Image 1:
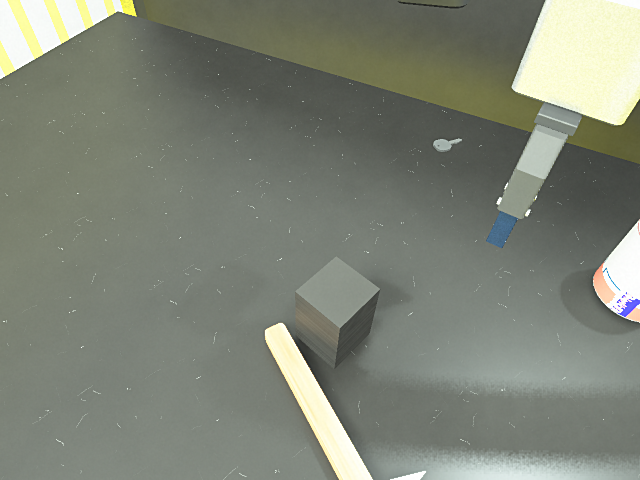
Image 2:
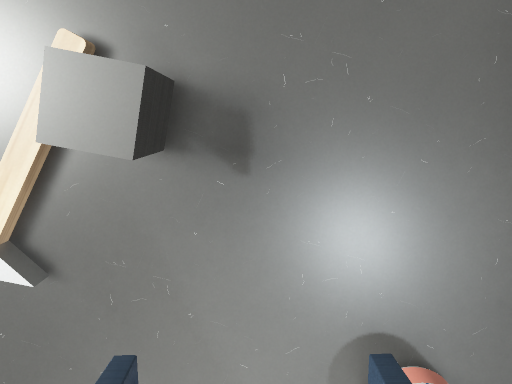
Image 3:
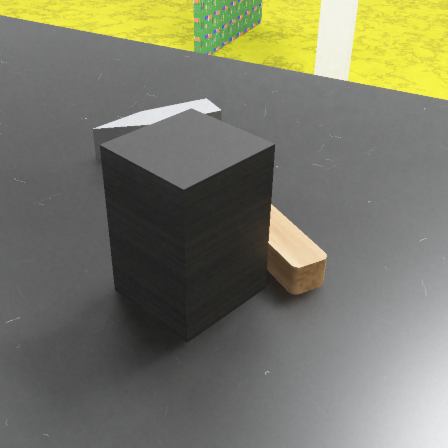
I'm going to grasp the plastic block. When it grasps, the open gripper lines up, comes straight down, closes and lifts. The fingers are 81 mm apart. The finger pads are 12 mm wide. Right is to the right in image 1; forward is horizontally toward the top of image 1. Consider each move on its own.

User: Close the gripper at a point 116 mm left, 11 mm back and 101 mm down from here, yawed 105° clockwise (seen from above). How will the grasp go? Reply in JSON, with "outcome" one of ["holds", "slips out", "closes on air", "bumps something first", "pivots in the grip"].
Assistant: {"outcome": "holds"}

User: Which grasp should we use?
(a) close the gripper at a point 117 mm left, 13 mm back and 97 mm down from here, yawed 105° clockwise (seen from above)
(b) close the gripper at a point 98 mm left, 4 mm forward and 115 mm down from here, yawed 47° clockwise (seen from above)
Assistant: (a)

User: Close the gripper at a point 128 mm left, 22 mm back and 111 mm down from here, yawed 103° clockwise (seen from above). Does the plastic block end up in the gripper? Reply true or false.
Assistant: true

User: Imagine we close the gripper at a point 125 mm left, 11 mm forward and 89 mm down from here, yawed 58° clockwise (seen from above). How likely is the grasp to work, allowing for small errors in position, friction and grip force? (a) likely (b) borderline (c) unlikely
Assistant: c

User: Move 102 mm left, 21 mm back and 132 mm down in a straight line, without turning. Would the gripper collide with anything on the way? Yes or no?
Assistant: Yes

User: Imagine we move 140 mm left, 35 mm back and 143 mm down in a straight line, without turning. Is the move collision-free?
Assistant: No

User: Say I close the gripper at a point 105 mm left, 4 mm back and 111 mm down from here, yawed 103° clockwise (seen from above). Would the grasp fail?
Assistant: No

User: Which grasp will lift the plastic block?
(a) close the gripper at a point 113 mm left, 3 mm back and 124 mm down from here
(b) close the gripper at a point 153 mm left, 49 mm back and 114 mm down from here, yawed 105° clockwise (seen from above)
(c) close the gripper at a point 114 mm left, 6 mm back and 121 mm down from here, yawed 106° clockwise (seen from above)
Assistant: (c)

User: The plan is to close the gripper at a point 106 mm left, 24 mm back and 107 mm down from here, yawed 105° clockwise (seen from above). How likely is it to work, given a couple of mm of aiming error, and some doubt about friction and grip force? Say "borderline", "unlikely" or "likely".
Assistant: borderline

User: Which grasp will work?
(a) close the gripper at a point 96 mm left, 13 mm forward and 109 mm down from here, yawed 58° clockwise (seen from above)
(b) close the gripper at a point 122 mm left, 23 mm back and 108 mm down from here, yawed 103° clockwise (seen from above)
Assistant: (b)
